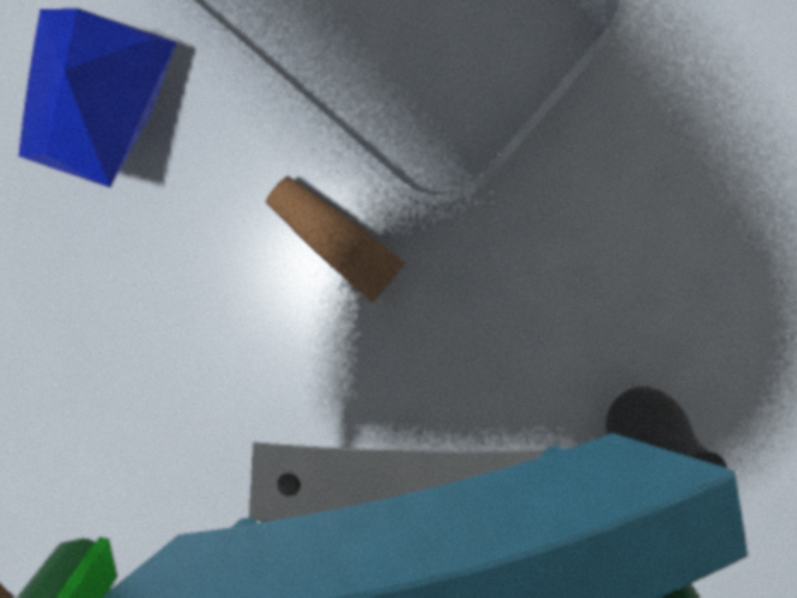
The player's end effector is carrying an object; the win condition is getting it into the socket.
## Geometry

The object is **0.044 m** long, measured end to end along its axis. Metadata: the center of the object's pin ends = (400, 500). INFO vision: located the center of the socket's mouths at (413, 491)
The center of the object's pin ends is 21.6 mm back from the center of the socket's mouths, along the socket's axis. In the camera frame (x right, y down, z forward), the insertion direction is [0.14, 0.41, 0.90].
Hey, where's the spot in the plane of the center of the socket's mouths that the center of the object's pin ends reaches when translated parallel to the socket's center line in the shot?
(413, 492)
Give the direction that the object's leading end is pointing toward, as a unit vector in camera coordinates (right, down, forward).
[0.01, 0.24, 0.97]
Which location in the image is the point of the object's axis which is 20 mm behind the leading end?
(404, 540)
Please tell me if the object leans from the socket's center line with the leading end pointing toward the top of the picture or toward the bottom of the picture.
up
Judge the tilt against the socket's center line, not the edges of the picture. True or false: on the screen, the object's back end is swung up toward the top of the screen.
False
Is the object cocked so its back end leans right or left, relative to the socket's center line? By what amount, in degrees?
7° right
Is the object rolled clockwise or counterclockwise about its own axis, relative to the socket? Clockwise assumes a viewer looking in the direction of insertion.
counterclockwise
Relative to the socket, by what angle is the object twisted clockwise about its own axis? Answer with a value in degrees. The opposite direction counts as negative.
-15
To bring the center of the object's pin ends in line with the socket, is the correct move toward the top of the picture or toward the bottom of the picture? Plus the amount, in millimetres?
0.1 mm up
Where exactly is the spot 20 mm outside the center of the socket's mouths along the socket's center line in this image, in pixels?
(401, 498)
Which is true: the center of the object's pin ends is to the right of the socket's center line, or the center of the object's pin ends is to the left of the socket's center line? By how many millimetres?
0.0 mm
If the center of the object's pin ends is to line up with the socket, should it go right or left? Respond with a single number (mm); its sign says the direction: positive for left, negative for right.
0.0
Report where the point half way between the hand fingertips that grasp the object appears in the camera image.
(364, 584)
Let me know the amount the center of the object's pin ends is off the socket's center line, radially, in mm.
0.1
